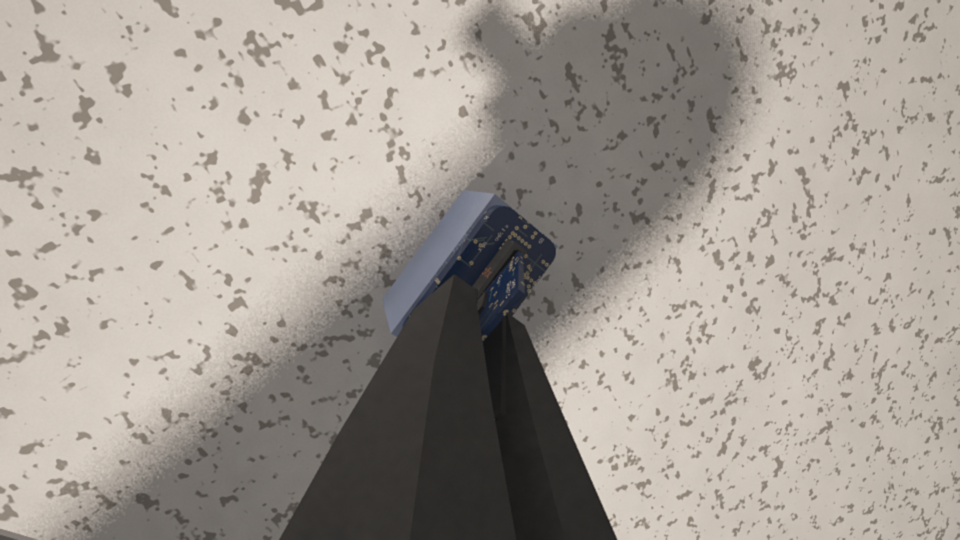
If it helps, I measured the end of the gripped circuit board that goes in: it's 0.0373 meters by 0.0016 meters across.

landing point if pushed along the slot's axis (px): (474, 295)
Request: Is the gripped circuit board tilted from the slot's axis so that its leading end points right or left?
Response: right
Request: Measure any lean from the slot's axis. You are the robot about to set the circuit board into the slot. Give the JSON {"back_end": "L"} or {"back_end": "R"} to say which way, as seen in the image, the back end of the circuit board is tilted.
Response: {"back_end": "L"}
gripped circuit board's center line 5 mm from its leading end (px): (478, 305)
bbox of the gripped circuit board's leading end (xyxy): [439, 250, 522, 348]
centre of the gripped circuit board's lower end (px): (480, 300)
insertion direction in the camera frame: [-0.26, -0.19, 0.95]
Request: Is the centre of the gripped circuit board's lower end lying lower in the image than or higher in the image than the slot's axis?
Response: higher
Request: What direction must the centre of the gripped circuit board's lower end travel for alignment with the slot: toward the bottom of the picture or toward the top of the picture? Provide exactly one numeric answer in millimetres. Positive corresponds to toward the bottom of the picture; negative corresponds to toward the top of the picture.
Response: 1.5
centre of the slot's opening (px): (481, 299)
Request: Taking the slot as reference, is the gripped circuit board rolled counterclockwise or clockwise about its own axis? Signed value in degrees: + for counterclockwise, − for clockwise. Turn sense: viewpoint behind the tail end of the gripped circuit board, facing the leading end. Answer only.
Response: 0
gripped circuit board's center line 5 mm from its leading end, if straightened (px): (484, 305)
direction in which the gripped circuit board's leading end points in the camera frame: [0.08, -0.22, 0.97]
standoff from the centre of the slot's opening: 6.3 mm
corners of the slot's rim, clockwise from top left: (515, 247), (521, 252), (447, 352), (441, 347)
